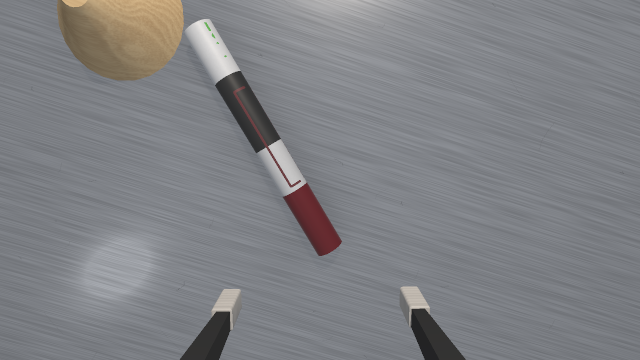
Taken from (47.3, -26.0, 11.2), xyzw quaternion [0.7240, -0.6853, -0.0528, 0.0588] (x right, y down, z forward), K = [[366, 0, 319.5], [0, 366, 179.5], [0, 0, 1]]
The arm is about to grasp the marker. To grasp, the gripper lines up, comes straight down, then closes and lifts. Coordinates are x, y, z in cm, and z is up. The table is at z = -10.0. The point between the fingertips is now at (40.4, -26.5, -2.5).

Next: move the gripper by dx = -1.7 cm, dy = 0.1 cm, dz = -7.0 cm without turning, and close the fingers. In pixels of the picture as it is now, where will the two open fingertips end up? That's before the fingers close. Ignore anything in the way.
(264, 269) and (370, 268)

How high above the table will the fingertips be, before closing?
0.5 cm

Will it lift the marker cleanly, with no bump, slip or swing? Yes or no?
No

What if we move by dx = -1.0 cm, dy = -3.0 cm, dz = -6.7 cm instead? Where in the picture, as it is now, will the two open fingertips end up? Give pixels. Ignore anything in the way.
(316, 261) and (424, 260)
